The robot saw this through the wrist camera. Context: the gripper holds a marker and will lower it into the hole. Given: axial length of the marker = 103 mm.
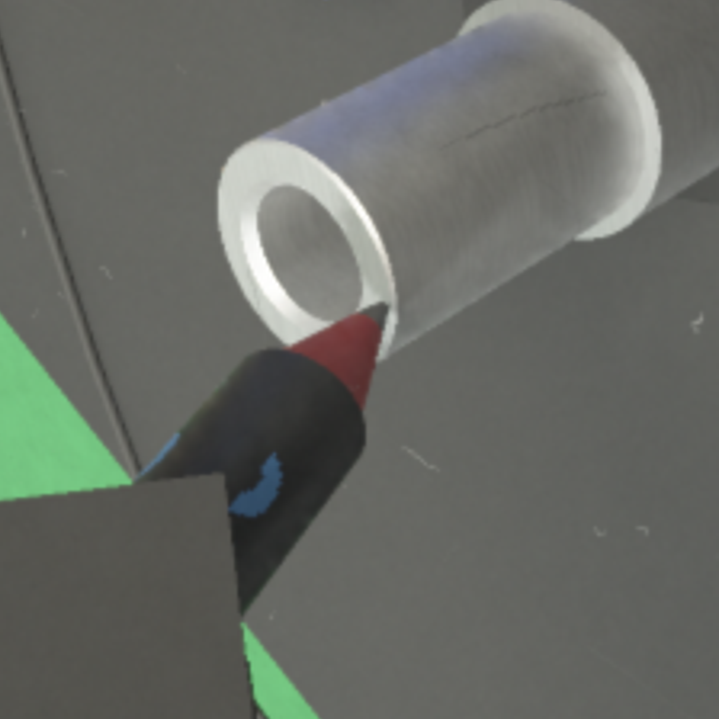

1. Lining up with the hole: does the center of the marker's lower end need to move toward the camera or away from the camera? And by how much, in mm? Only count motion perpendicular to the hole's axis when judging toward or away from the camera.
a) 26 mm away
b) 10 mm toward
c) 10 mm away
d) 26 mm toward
c

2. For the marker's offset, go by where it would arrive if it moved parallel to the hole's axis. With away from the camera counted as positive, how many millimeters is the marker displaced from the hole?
-10 mm

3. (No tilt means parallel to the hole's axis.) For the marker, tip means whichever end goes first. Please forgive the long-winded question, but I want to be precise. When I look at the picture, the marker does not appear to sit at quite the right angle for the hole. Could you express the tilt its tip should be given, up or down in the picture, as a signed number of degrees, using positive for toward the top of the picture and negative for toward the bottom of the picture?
-13°

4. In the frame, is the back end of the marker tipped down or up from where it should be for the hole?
down

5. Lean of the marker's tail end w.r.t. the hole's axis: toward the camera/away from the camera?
Toward

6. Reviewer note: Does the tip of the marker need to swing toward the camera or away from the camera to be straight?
The tip needs to swing 14° toward the camera.
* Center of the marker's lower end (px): [382, 306]
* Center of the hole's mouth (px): [299, 259]
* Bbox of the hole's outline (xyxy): [248, 189, 353, 327]
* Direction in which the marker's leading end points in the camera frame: [0.55, -0.51, 0.66]
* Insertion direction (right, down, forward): [0.79, -0.42, 0.46]
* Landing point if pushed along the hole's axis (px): [391, 301]
